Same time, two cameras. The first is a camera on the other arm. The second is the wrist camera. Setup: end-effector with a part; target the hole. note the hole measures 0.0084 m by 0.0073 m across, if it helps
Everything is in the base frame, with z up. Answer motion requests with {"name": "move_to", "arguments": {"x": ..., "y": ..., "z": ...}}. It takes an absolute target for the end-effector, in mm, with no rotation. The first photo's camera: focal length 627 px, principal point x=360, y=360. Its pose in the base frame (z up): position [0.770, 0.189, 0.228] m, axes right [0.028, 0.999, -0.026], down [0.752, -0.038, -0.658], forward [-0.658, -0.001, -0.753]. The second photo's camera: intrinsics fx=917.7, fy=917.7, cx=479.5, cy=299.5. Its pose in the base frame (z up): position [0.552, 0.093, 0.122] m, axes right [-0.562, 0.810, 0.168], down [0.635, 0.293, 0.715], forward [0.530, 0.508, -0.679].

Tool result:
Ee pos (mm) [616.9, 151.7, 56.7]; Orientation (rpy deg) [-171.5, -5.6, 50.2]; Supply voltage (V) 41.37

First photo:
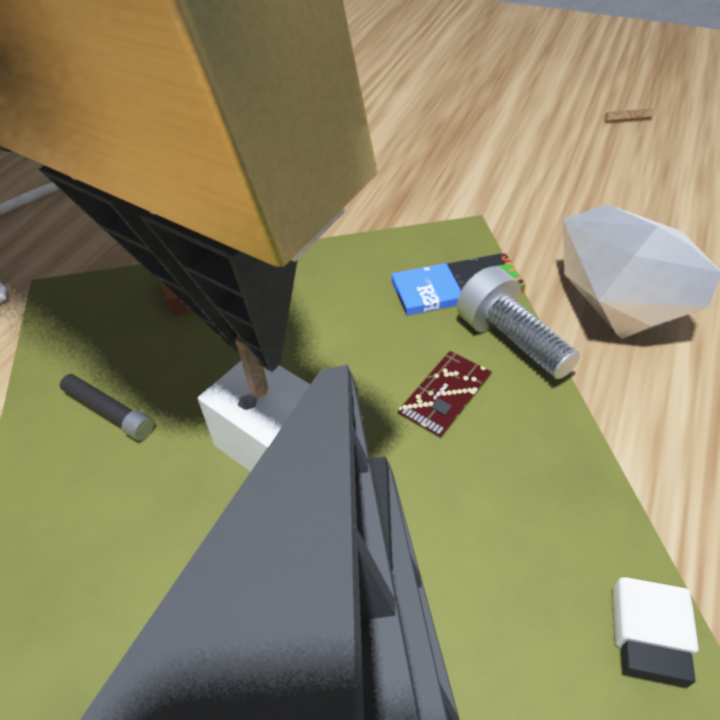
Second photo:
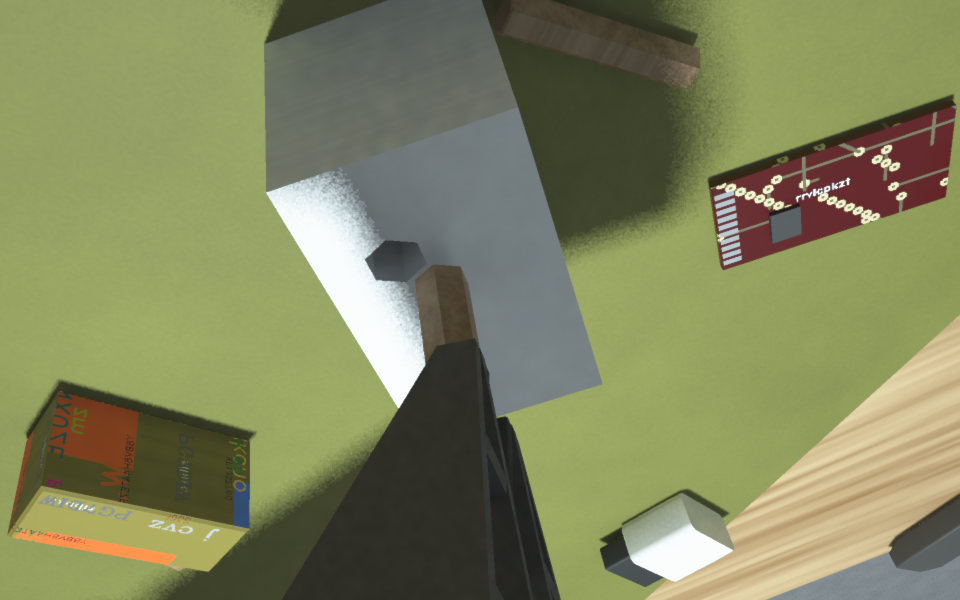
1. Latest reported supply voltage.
41.37 V
